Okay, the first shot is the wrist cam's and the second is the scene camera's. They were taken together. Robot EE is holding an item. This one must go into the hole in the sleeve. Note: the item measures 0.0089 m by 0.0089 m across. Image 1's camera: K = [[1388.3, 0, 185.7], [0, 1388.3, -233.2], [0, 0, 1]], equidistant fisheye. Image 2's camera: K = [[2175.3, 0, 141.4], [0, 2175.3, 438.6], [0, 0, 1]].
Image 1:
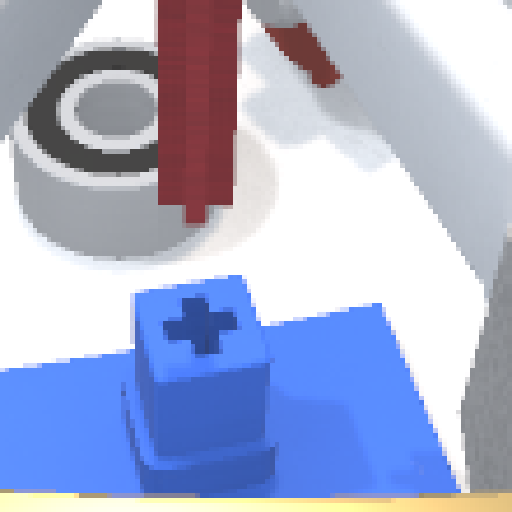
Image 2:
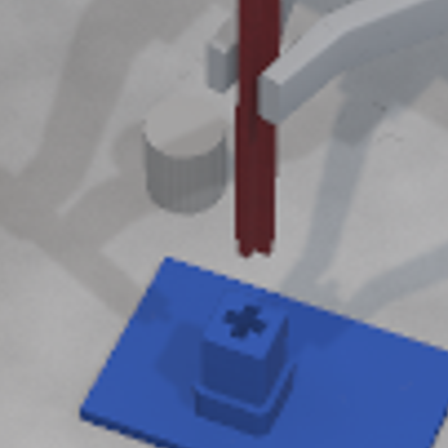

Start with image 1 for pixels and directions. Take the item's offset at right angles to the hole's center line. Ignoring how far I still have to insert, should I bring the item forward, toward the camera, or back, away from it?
I should bring it back.
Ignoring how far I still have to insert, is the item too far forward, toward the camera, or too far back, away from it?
It's too far forward.
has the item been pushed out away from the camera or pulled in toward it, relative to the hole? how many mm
pulled in toward the camera, 1.6 mm
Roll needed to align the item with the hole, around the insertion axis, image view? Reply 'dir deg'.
ccw 14
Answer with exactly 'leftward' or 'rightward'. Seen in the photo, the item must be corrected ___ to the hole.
rightward
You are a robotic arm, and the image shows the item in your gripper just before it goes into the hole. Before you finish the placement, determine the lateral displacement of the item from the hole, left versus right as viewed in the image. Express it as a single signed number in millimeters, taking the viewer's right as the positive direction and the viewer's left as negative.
-1.0 mm
